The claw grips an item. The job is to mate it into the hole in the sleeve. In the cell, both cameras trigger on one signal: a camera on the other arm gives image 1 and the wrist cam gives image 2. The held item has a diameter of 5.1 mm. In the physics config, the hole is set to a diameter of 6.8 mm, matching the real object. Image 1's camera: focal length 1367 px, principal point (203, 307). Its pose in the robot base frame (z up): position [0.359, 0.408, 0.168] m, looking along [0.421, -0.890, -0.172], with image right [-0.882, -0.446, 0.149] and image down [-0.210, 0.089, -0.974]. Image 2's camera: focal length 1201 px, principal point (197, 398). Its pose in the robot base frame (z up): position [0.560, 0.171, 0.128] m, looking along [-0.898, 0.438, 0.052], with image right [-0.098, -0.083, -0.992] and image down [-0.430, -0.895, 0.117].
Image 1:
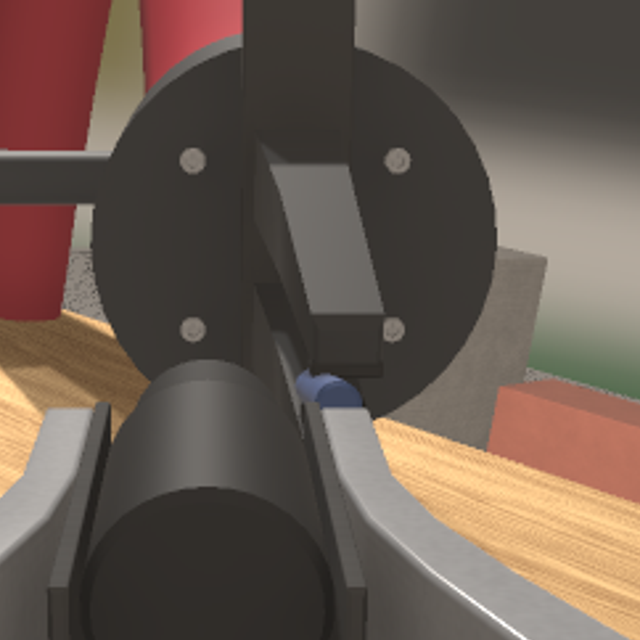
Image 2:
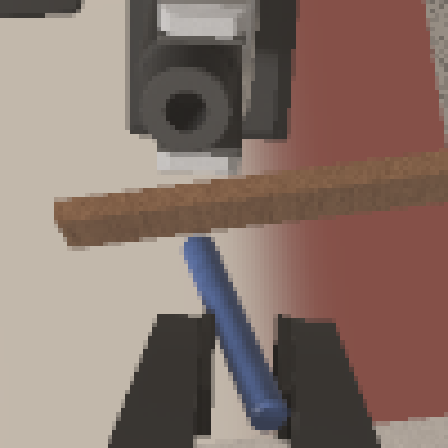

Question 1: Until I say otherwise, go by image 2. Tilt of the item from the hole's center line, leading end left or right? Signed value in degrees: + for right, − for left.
-14
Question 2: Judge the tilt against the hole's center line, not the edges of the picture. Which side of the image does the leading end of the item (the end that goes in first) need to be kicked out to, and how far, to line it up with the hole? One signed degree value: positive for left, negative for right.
-14°
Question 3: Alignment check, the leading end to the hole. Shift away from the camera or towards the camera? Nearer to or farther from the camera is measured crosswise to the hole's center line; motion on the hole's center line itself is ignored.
Towards
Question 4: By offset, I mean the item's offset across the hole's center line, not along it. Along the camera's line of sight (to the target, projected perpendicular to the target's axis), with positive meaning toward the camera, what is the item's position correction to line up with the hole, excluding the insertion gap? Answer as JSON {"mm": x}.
{"mm": 14.0}
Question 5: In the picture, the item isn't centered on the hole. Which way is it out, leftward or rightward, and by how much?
Rightward, 3.5 mm
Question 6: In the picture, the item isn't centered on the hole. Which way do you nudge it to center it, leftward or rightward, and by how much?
Leftward, 3.5 mm
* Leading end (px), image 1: (338, 405)
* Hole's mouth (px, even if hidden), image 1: (207, 432)
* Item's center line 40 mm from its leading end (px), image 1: (314, 387)
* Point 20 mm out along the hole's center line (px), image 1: (207, 372)
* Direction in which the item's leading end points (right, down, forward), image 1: [-0.02, -0.01, -1.00]
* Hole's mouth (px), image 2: (186, 111)
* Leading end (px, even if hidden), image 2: (198, 247)
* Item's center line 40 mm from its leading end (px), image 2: (265, 408)
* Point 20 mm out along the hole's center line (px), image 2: (180, 169)
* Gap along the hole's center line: 17.3 mm
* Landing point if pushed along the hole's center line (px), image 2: (201, 193)
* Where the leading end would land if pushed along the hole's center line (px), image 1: (355, 460)
